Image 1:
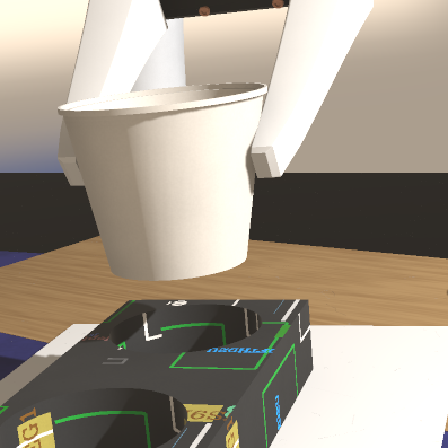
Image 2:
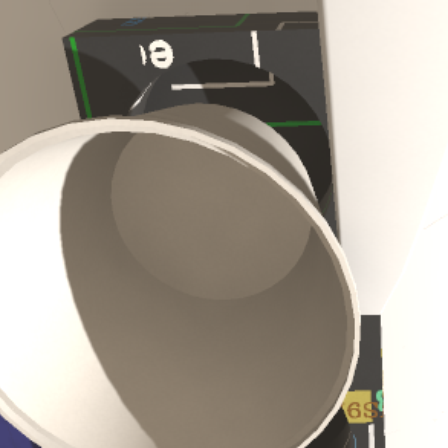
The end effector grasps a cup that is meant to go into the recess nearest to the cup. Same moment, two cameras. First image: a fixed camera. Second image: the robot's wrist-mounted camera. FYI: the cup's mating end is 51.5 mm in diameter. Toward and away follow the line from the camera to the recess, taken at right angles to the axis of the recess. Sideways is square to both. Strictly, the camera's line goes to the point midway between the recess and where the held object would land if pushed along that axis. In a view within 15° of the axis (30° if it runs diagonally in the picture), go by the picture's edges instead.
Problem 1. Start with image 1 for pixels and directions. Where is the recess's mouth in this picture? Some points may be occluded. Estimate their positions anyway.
(185, 327)
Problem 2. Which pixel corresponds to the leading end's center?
(178, 262)
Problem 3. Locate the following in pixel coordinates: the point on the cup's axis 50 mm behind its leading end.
(165, 128)
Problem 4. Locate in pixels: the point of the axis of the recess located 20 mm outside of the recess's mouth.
(180, 277)
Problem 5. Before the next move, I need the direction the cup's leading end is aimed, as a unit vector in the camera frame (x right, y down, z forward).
[0.11, 0.95, 0.28]
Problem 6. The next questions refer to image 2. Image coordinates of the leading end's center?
(212, 209)
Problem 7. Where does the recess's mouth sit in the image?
(227, 171)
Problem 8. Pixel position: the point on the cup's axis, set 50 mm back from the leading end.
(167, 300)
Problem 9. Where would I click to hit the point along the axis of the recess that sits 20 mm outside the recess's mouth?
(215, 196)
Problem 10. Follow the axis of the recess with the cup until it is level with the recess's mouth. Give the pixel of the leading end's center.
(229, 175)
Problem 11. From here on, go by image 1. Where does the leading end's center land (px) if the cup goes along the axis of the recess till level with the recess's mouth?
(185, 328)
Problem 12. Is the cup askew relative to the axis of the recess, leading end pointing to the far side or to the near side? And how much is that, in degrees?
Near side, 0.4°
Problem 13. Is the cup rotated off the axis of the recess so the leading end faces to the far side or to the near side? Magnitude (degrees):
Near side, 0.4°
